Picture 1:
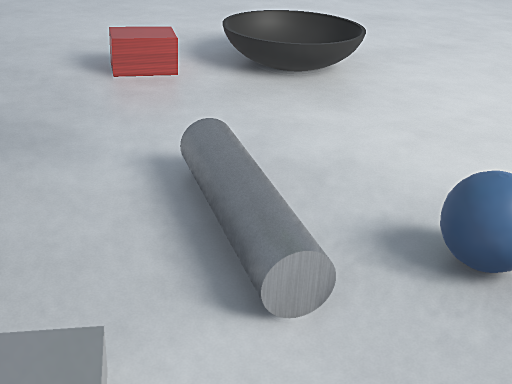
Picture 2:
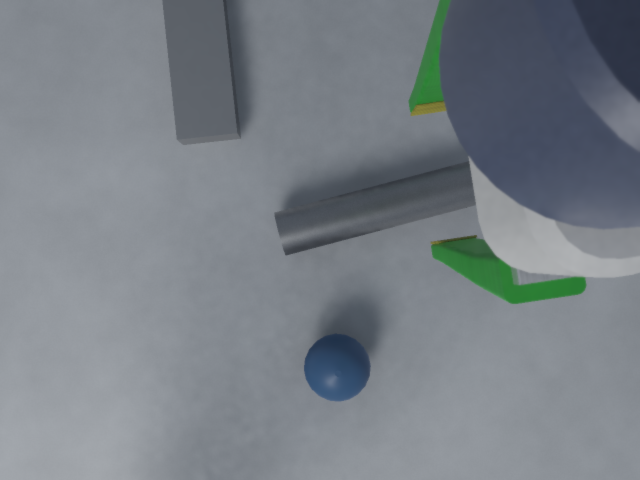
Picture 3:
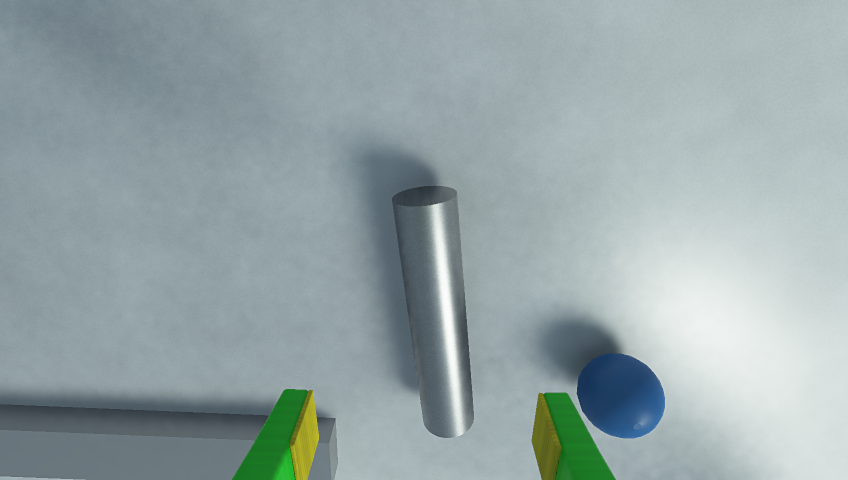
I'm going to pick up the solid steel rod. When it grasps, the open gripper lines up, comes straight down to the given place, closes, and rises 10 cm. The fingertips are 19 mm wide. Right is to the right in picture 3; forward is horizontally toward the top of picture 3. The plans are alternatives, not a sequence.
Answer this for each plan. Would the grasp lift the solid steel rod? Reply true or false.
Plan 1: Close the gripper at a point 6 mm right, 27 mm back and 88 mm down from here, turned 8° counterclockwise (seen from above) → true
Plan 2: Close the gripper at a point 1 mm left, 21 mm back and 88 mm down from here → true
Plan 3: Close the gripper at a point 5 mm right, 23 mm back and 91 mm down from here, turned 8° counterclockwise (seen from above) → true
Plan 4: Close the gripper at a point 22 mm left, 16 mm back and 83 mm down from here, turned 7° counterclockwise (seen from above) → false
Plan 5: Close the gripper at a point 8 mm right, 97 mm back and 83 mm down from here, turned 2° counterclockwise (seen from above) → false
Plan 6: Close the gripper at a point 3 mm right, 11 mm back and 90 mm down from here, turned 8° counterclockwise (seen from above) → true
